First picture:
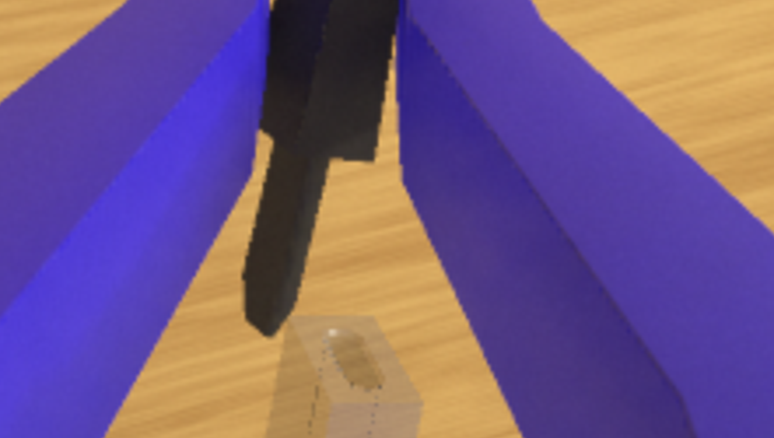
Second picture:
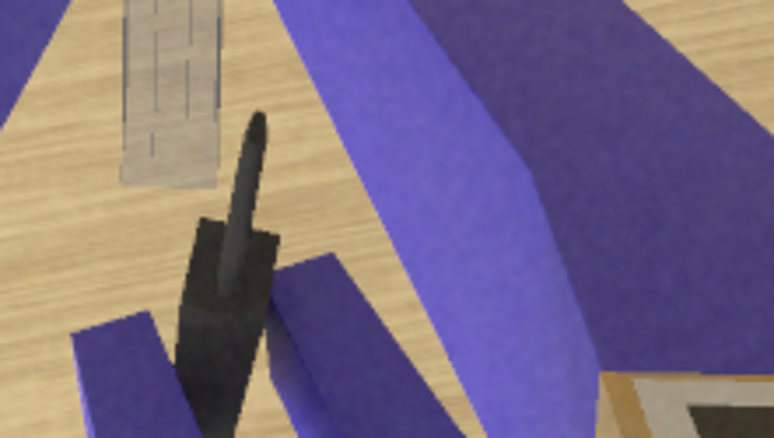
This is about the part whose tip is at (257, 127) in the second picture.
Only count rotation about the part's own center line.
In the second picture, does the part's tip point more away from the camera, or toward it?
Toward

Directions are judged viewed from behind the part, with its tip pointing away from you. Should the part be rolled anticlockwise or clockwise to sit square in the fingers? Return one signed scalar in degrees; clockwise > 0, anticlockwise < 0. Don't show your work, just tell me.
+28
